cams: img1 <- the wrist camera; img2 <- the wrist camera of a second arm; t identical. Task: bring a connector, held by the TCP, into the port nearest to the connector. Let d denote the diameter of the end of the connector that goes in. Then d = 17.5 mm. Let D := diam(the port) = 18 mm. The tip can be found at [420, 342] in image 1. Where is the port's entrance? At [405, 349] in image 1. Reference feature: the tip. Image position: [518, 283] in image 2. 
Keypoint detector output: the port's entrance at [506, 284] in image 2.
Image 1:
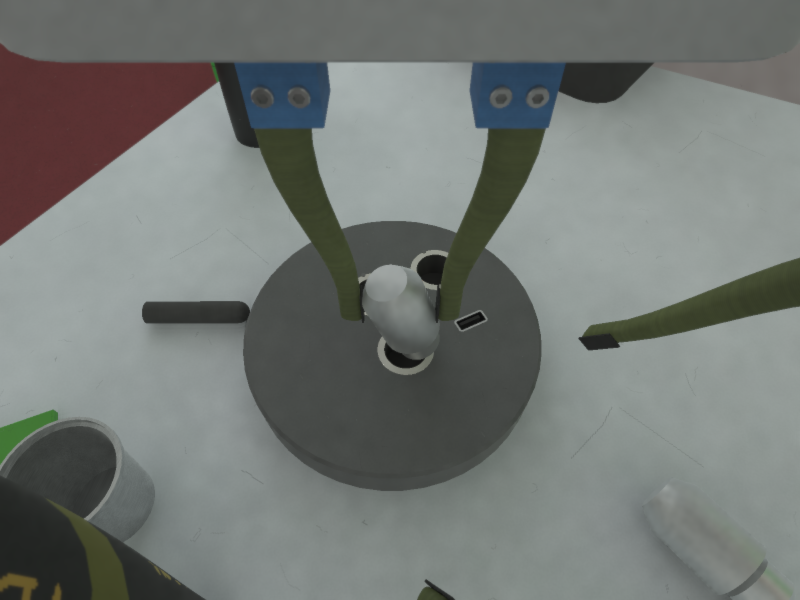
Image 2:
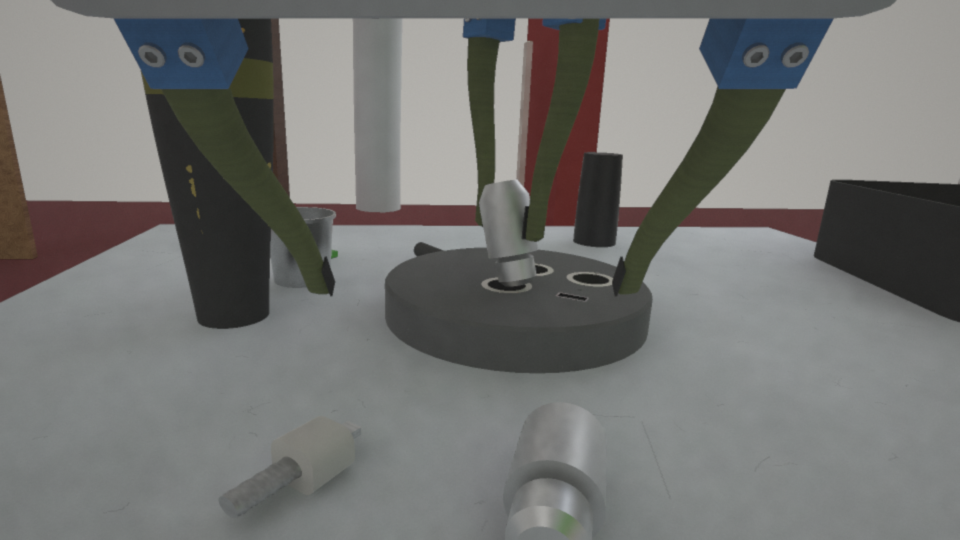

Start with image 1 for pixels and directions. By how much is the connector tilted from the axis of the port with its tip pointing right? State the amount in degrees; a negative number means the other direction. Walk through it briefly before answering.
Tip at [420, 342]
30 mm back along its center line: [399, 306]
If it were straight, that would be at [423, 301]
The difference has a component of 22.9 px left
At about 2.75 px/mm, that's 22.9 / 2.75 = 8.3 mm
Its top leans asin(8.3 / 30) = 16° that way, so its tip points right
So: +16
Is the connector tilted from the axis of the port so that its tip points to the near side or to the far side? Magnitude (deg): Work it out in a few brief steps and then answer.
Tip at [420, 342]
30 mm back along its center line: [399, 306]
If it were straight, that would be at [423, 301]
The difference has a component of 4.4 px to the near side
At about 2.26 px/mm, that's 4.4 / 2.26 = 1.9 mm
Its top leans asin(1.9 / 30) = 4° that way, so its tip points to the far side
So: 4 deg to the far side
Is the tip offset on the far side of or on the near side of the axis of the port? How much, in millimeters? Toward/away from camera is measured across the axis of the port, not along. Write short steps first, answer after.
Image 1: tip at [420, 342], port at [405, 349]
Image 2: tip at [518, 283], port at [506, 284]
Let g be the gap along the axis, d the offset away from image 1's camera, and s the offset to the right in image 1
s ≈ 5.8 mm
In image 1 it looks 2.7 mm out along the axis: 0.49 g + 0.87 d - 0.03 s = 2.7
In image 2 it looks 0.8 mm out along the axis: 0.95 g + 0.19 d - 0.24 s = 0.8
Solving: g = 1.9 mm, d = 2.3 mm
So: 2.3 mm to the far side
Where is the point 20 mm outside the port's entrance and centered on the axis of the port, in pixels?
[406, 323]
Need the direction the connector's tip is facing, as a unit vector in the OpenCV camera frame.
[0.28, 0.51, 0.81]
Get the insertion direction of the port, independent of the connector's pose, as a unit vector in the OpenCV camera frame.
[0.00, 0.57, 0.82]
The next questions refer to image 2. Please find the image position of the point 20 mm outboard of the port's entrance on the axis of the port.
[508, 243]
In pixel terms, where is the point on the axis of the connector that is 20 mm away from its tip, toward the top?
[511, 240]
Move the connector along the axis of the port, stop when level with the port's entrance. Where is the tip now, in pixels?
[518, 287]
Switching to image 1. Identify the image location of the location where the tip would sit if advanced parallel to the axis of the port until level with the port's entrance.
[420, 345]
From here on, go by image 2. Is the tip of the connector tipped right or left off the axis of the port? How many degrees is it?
13 deg right
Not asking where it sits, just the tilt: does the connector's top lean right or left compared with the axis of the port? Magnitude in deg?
13 deg left
